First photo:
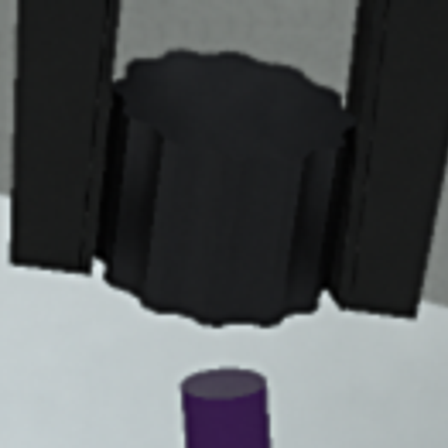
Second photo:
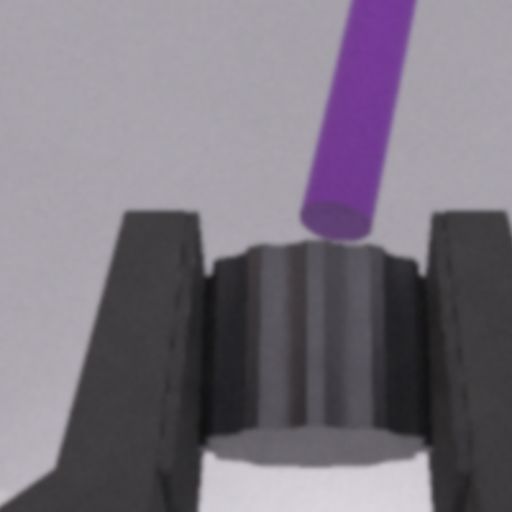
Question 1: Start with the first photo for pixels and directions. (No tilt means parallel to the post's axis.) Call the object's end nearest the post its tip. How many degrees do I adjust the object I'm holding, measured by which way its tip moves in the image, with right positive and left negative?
11°
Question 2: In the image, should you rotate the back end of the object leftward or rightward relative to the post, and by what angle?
Leftward, 11°
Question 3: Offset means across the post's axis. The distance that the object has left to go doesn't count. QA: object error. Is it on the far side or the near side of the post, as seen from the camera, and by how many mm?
Far side, 5 mm
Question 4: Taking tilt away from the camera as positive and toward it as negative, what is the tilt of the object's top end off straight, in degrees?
-10°
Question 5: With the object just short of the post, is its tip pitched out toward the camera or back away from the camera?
Back away from the camera
